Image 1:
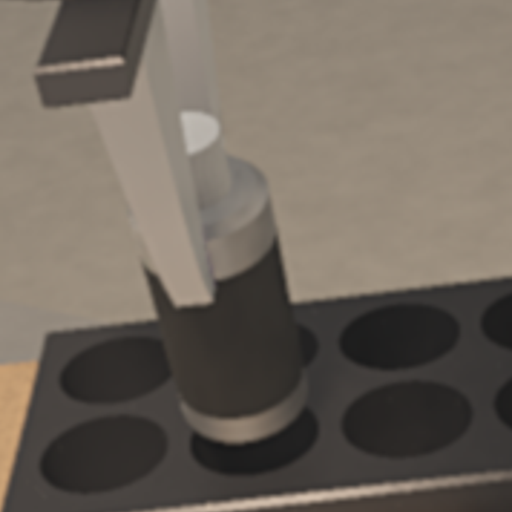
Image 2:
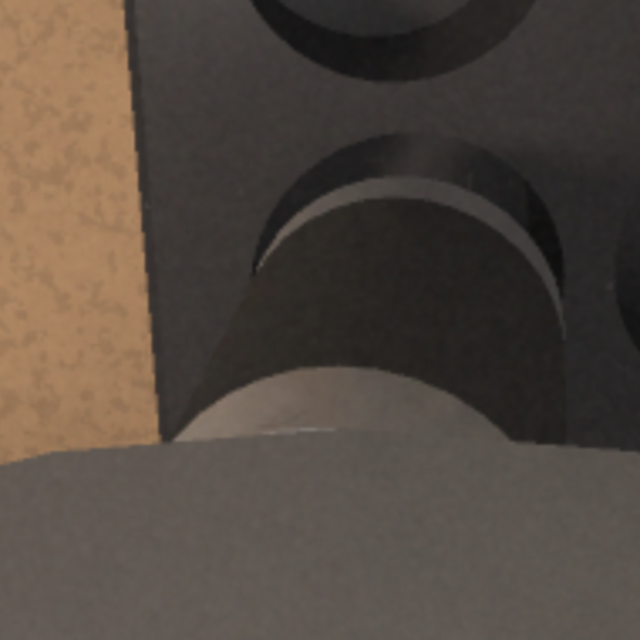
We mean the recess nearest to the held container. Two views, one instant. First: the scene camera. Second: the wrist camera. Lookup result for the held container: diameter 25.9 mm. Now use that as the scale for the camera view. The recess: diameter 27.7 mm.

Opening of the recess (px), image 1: [254, 435]
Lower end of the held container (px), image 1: [246, 402]
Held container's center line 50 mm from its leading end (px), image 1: [200, 208]
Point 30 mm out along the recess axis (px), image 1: [229, 313]
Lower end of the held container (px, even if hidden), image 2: [406, 320]
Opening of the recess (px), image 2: [408, 285]
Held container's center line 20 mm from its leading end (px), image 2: [384, 415]
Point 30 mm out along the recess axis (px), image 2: [447, 417]
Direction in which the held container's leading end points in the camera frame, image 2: [0.11, -0.31, 0.94]
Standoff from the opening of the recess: 9.3 mm
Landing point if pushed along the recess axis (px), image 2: [396, 285]
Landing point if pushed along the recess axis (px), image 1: [253, 438]

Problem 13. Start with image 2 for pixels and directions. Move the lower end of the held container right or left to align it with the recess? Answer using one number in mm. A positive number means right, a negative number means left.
1.0

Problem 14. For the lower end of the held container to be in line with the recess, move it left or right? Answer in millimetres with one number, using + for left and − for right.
-1.0

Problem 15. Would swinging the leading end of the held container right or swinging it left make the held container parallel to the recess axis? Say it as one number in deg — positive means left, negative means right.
10

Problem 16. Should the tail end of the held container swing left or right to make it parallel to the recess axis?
Right

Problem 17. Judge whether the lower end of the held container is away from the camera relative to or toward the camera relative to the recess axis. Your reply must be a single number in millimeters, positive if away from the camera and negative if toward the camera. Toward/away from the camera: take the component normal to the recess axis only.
-0.3

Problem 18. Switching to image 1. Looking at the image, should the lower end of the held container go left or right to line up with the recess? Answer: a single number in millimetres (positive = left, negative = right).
-0.2

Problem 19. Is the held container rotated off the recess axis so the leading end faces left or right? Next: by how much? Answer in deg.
Right, 1 degree
